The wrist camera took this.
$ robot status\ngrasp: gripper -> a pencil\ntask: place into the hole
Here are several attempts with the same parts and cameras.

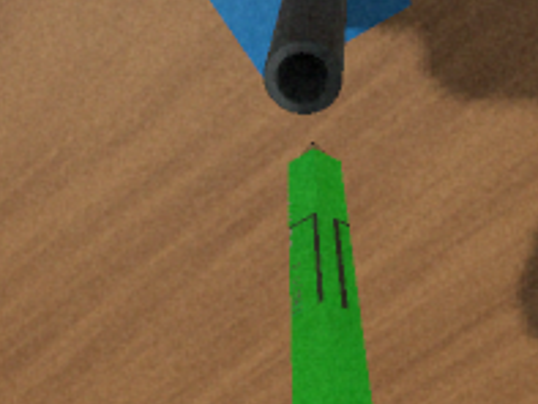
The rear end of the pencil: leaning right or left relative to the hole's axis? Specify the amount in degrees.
Right, 5°
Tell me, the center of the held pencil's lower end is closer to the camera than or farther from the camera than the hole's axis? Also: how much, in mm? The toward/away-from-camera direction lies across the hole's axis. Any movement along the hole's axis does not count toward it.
Farther, 1.8 mm
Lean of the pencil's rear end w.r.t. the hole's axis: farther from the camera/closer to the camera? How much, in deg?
Closer, 1°
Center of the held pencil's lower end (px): (312, 144)
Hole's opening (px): (302, 78)
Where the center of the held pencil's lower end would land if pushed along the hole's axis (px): (318, 90)
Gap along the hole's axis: 23.3 mm

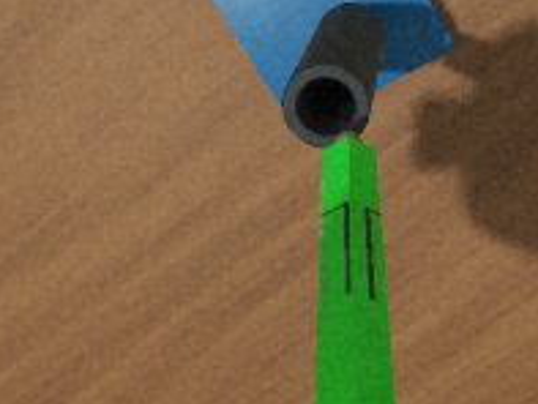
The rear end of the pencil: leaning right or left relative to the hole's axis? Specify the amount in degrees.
Right, 7°
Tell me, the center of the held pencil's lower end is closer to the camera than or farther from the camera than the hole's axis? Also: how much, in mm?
Farther, 1.9 mm
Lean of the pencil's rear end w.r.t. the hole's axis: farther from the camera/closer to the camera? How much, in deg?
Farther, 5°
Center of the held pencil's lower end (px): (348, 131)
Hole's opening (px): (325, 107)
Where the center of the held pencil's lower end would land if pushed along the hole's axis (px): (349, 126)
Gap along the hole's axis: 2.6 mm

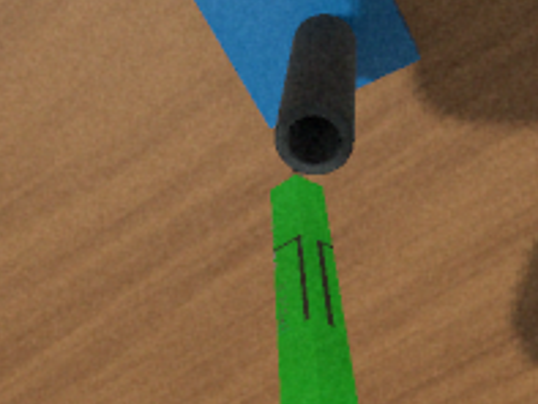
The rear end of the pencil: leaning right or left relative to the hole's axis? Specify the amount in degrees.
Right, 6°
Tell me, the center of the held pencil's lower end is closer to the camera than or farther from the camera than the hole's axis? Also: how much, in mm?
Closer, 1.8 mm
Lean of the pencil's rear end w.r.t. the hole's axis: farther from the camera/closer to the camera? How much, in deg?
Closer, 4°
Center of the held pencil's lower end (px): (294, 172)
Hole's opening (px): (314, 140)
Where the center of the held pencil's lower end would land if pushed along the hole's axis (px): (300, 129)
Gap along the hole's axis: 16.8 mm

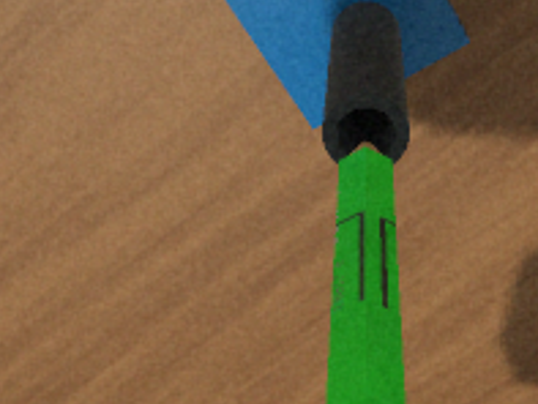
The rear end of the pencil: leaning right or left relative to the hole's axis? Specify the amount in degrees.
0°
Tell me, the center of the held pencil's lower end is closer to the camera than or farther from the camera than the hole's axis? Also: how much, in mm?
0.0 mm
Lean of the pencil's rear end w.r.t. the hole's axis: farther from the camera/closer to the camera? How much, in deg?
0°
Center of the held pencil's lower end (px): (365, 142)
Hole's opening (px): (365, 135)
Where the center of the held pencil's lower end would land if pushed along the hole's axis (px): (365, 135)
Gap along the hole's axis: 2.9 mm
